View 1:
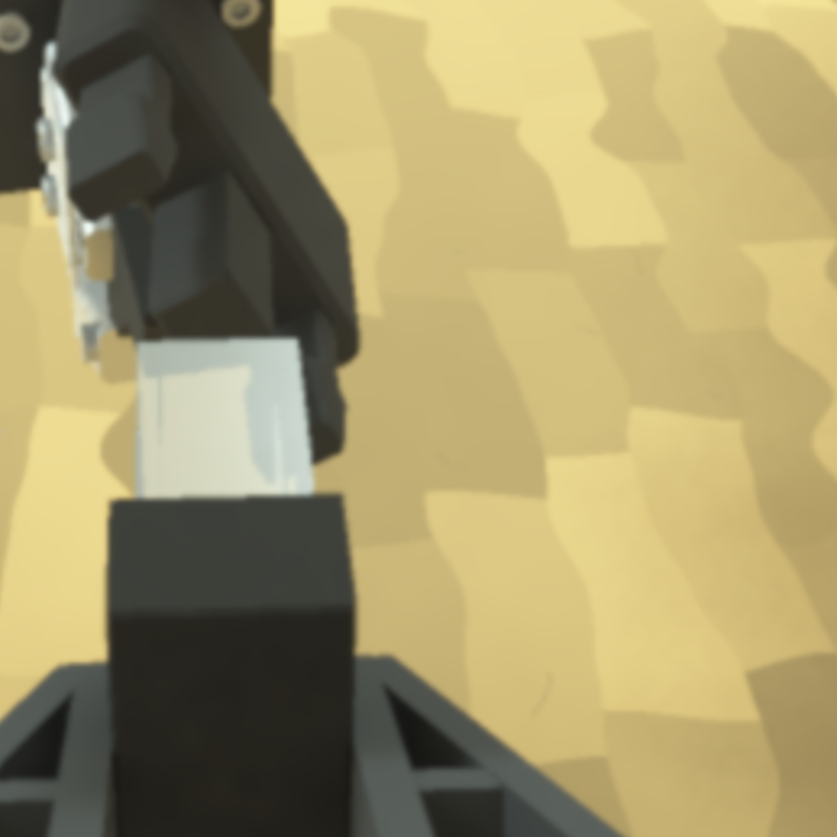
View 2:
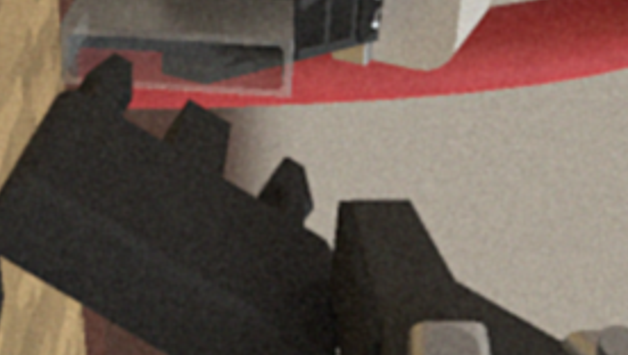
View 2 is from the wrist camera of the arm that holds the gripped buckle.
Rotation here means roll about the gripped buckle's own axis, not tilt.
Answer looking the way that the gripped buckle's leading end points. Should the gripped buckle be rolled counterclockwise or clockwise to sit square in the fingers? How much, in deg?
Counterclockwise, 30 degrees
